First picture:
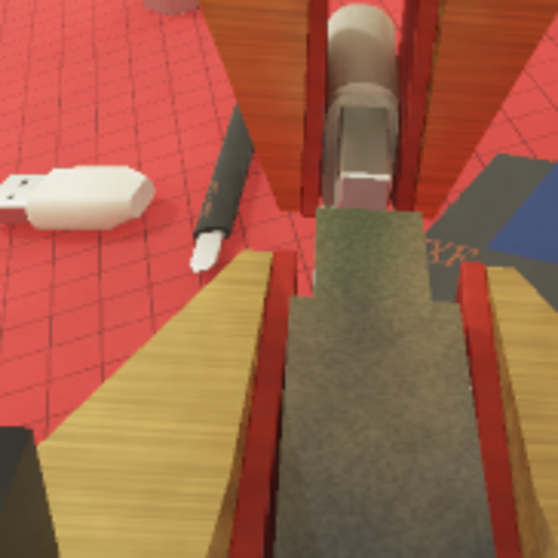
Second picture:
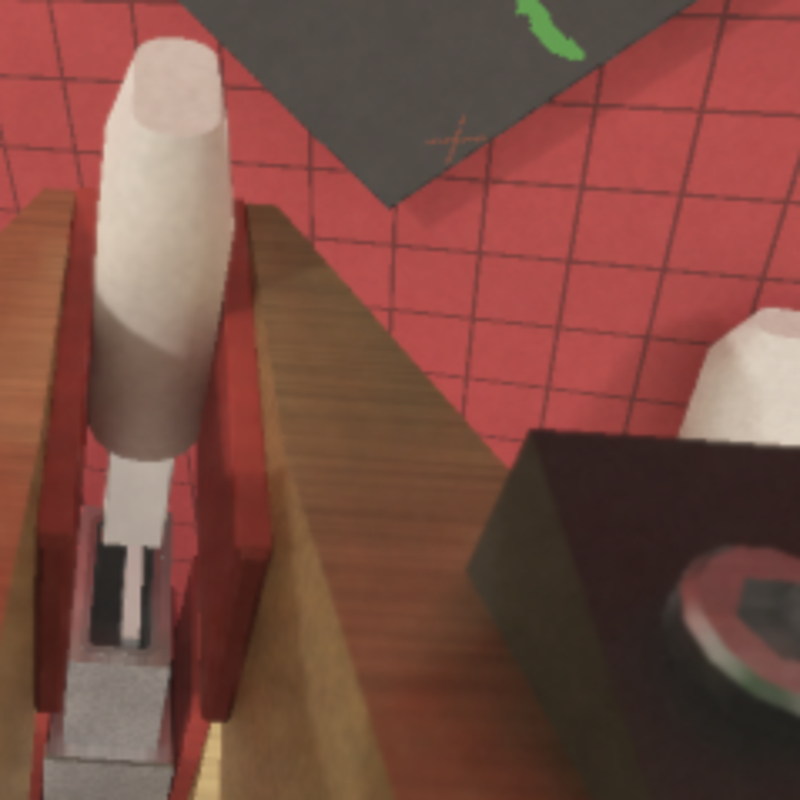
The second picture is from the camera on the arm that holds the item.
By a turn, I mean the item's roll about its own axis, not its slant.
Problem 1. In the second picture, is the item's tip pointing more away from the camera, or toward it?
Away
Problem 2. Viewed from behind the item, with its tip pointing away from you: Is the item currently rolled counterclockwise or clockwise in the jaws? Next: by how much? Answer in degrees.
0°
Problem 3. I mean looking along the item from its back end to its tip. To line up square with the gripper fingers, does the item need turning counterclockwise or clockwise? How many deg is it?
0°
